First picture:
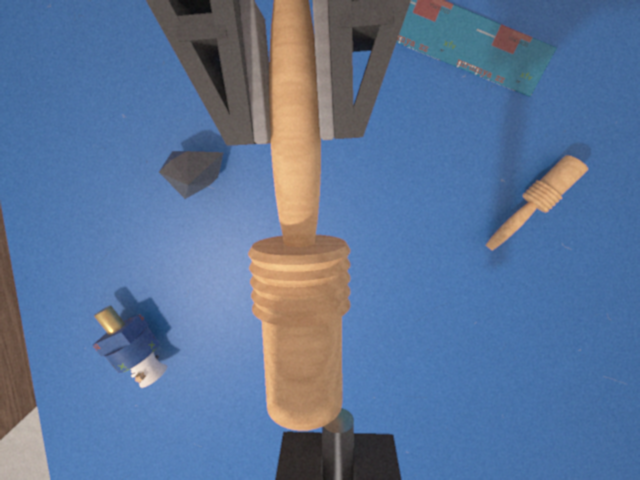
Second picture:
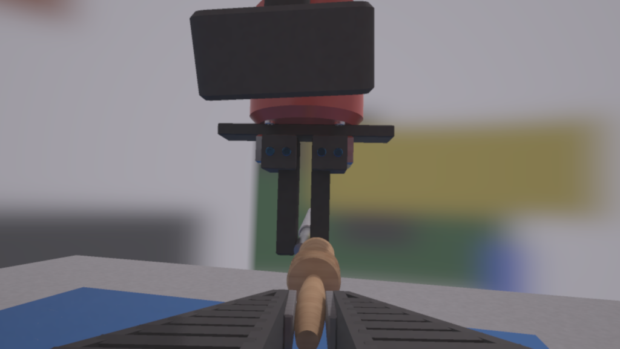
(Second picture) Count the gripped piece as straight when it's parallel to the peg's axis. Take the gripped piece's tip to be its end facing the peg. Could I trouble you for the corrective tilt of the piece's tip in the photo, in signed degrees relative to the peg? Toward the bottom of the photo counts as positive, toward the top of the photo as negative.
+3°
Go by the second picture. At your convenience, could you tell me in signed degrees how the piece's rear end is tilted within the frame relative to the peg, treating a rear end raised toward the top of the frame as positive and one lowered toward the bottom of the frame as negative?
-3°
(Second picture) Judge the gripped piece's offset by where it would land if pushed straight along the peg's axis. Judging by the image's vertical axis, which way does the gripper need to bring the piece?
Up
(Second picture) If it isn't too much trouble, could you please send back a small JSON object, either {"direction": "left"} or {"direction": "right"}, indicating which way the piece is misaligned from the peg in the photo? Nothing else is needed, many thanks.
{"direction": "right"}
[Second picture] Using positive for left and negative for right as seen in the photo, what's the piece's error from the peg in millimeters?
-7.2 mm
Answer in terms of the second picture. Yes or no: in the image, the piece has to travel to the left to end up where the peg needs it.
Yes
